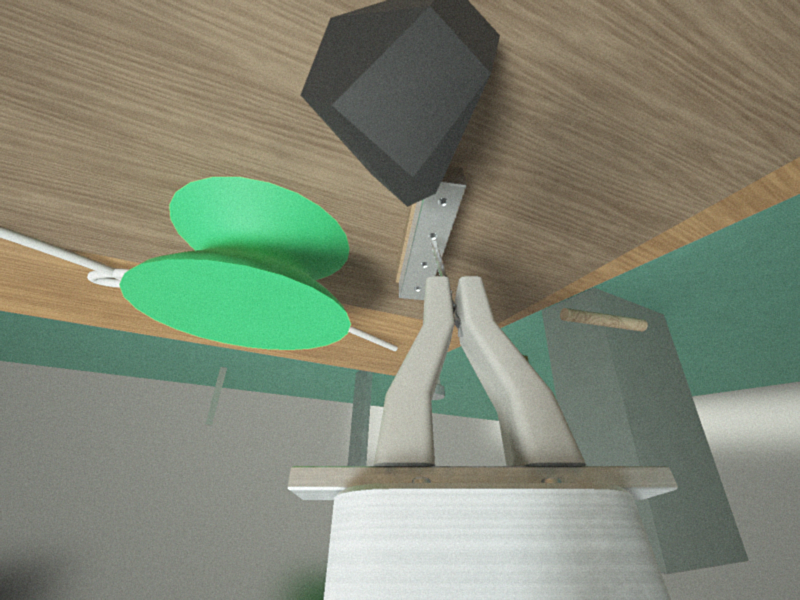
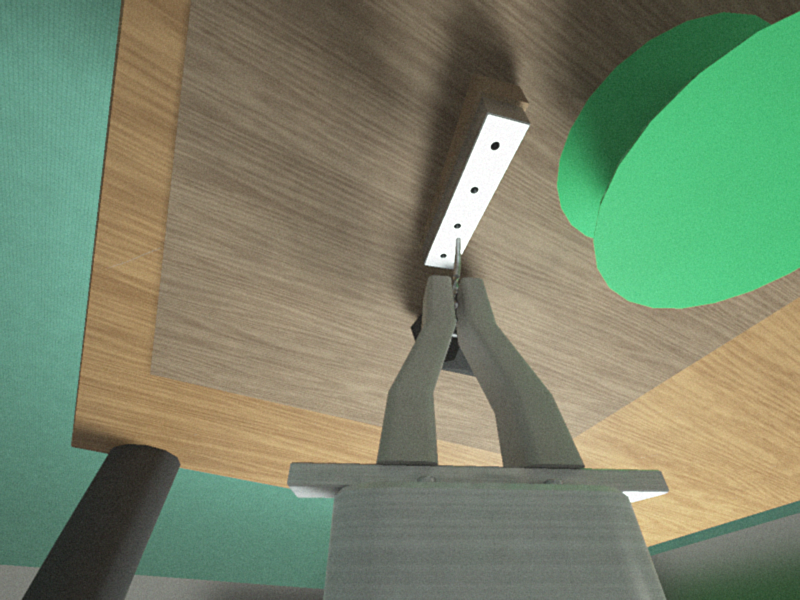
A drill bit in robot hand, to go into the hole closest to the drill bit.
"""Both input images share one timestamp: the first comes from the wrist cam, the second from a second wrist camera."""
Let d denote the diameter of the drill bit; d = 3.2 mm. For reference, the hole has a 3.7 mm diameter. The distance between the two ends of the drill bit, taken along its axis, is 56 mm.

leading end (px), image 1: (433, 242)
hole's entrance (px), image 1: (432, 236)
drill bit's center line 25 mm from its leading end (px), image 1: (444, 279)
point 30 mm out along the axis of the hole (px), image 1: (436, 279)
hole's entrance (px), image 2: (457, 226)
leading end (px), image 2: (458, 239)
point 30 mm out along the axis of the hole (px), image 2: (464, 270)
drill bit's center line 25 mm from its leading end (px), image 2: (456, 276)
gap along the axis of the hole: 7.3 mm
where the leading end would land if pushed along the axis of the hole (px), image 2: (456, 229)
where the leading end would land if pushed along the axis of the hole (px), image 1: (432, 233)
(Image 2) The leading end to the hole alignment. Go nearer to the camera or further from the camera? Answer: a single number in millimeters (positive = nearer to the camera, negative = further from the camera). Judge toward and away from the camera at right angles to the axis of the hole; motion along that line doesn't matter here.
1.9
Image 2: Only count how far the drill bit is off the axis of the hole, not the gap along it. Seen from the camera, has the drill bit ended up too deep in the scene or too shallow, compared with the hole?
Too deep
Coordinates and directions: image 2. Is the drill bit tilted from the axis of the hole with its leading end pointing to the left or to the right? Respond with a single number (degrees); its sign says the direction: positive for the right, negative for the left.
8
